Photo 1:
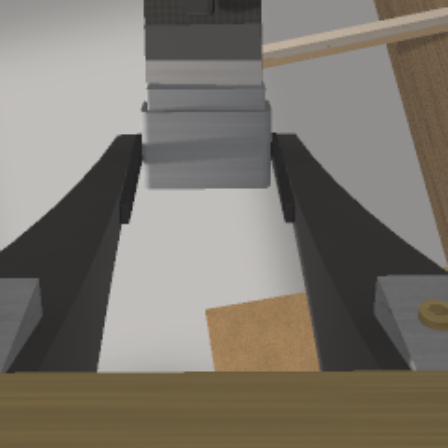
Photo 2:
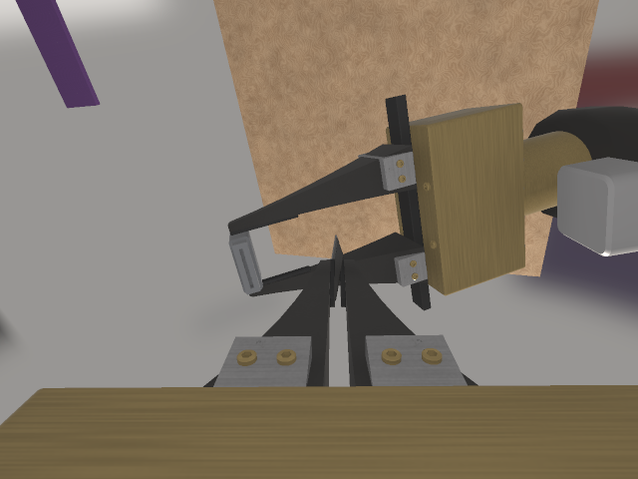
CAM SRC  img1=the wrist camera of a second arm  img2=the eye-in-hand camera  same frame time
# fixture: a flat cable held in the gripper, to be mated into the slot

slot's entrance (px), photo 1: [206, 85]
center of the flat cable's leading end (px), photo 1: [202, 83]
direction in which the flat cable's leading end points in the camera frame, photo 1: [0.02, 0.99, 0.12]
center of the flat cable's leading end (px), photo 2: [332, 254]
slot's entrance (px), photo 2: [246, 269]
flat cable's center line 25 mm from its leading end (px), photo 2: [338, 276]
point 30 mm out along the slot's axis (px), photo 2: [248, 294]
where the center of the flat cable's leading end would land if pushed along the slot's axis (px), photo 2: [327, 247]
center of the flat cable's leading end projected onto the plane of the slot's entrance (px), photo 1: [203, 147]
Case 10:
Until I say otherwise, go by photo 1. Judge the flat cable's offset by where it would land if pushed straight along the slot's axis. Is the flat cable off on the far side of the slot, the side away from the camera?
No
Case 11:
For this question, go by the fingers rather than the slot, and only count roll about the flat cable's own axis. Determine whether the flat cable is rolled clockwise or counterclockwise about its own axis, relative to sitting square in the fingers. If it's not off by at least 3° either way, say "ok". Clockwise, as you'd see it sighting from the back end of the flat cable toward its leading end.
clockwise
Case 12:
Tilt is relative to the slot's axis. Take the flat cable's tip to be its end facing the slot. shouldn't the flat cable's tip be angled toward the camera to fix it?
no
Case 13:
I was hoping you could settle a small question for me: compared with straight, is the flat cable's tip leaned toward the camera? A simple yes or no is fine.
Yes
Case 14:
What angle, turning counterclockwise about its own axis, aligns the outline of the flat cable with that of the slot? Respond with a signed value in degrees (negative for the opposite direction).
+20.1
